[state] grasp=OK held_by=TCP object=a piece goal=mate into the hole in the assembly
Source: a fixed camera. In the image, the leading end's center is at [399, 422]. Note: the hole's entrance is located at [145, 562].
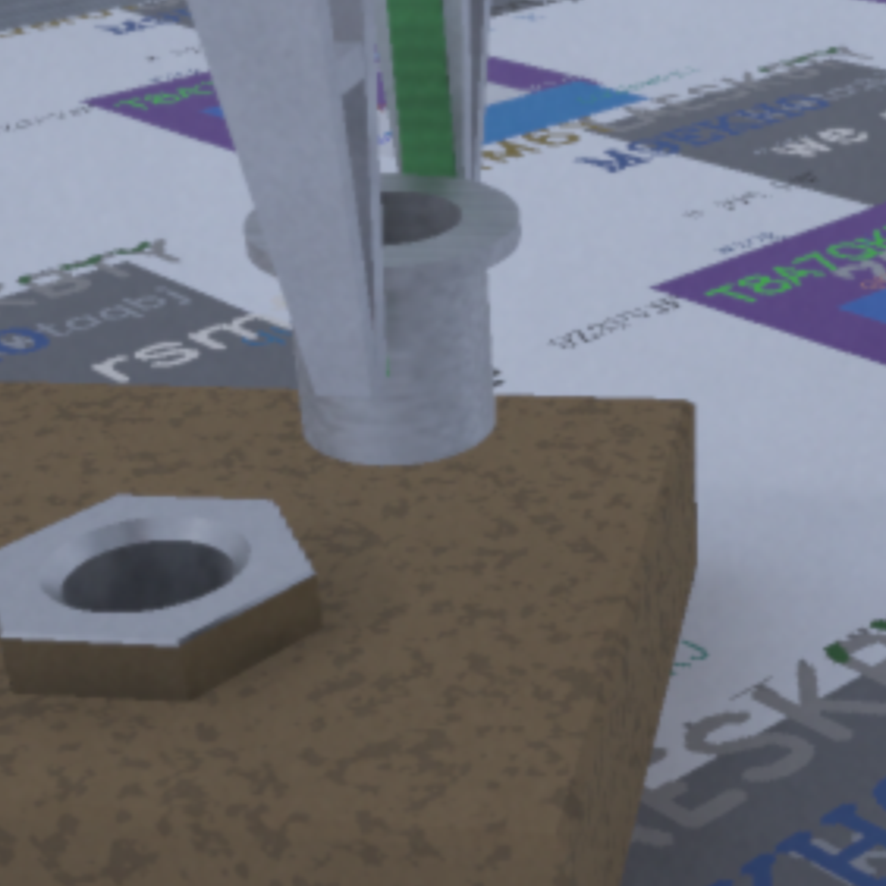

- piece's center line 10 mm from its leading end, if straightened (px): [389, 319]
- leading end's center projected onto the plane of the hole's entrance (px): [418, 618]
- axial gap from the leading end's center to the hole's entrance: 20.8 mm
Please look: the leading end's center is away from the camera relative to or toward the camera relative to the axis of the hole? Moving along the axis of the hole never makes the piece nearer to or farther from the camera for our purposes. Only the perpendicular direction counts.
toward
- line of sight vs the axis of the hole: 63.9°
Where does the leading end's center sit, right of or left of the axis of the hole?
right
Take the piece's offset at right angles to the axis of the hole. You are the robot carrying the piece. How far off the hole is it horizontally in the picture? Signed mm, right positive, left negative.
+26.5 mm
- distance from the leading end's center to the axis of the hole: 33.1 mm
